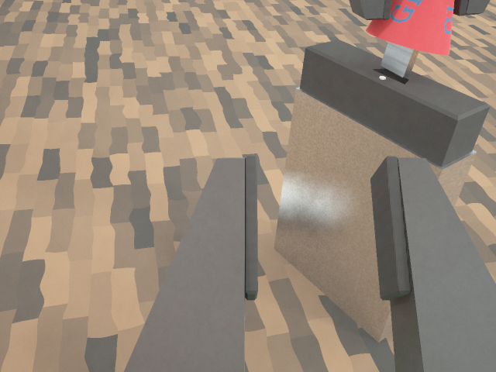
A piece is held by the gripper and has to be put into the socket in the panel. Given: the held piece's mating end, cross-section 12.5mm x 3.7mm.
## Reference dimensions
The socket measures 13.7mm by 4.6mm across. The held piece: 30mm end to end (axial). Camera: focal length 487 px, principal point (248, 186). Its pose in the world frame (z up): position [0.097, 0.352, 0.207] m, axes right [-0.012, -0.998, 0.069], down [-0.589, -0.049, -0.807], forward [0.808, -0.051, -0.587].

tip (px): (395, 72)
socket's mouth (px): (392, 75)
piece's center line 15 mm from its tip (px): (412, 25)
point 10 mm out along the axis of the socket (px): (400, 45)
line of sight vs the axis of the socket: 69.0 degrees
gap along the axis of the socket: 0.8 mm
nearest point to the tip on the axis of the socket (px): (392, 72)
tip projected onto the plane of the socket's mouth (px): (395, 74)

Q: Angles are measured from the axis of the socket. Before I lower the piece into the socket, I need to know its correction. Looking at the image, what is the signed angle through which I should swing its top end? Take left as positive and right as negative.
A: 5.3°

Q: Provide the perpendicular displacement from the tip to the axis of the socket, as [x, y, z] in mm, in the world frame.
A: [-0.8, 1.1, 0.0]

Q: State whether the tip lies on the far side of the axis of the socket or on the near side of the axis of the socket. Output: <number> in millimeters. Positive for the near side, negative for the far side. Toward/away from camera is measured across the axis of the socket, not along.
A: -1.2

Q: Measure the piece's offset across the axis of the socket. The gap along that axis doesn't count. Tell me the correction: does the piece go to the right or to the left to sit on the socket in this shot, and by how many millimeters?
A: To the left, 0.8 millimeters

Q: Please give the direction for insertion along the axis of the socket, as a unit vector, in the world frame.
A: [0.00, 0.00, -1.00]

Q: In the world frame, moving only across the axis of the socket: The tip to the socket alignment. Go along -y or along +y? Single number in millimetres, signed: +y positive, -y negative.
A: +1.1

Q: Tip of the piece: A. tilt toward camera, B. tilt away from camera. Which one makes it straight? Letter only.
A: B

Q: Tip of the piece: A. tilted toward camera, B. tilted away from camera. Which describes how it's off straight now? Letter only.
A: A

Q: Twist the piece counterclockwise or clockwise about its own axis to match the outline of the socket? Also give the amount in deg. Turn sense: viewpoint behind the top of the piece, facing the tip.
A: 16.8 degrees counterclockwise
